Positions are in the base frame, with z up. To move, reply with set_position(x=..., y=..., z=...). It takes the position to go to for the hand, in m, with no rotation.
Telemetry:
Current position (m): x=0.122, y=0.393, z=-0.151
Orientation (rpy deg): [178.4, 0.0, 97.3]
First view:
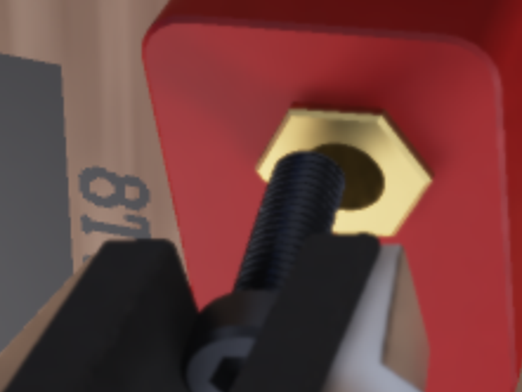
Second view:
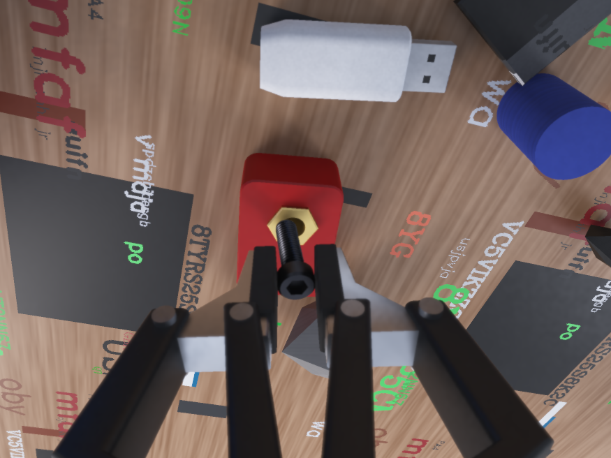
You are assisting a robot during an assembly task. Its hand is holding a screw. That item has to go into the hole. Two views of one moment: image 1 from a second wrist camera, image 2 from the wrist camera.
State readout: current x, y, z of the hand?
x=0.122, y=0.393, z=-0.151
